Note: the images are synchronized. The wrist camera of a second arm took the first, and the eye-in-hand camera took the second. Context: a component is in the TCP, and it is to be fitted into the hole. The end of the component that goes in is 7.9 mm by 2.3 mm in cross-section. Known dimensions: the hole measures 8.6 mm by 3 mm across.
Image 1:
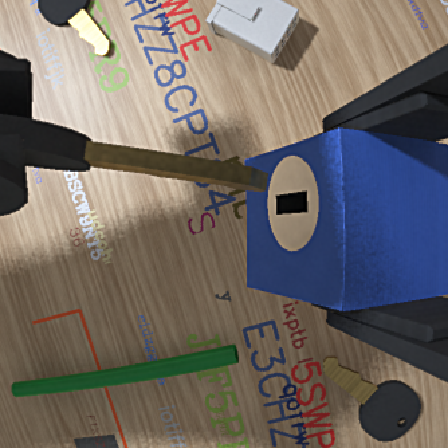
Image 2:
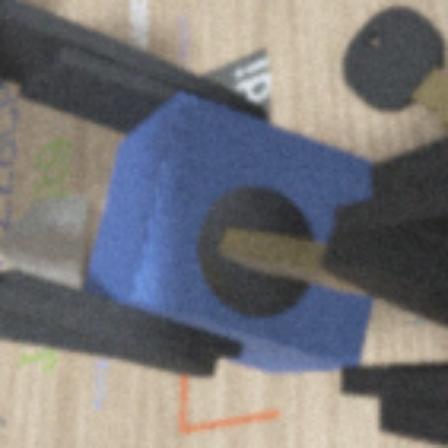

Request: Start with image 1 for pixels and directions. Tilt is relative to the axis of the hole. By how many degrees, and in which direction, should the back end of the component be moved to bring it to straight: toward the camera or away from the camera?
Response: 13°, toward the camera
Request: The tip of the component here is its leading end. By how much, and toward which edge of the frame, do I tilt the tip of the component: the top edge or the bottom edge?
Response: 9° toward the top edge
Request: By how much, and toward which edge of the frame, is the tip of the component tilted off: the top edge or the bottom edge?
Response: 9° toward the bottom edge
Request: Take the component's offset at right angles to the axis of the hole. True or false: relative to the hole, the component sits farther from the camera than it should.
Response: False
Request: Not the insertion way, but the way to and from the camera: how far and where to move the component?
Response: 4.5 mm farther from the camera
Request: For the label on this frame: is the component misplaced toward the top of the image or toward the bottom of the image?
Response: Top
